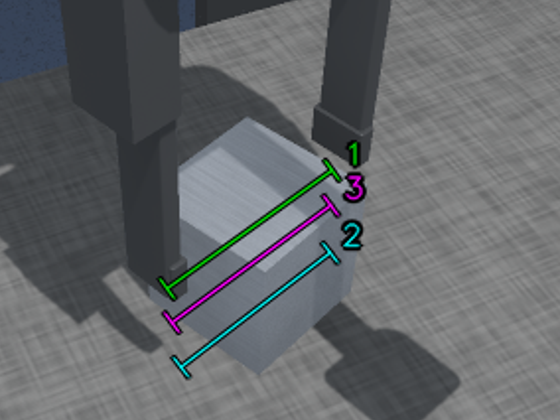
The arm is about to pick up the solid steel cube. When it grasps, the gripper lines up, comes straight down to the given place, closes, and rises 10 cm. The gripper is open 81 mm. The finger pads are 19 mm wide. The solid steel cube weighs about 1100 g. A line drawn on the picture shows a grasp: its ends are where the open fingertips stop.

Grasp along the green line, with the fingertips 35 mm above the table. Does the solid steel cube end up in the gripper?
Yes
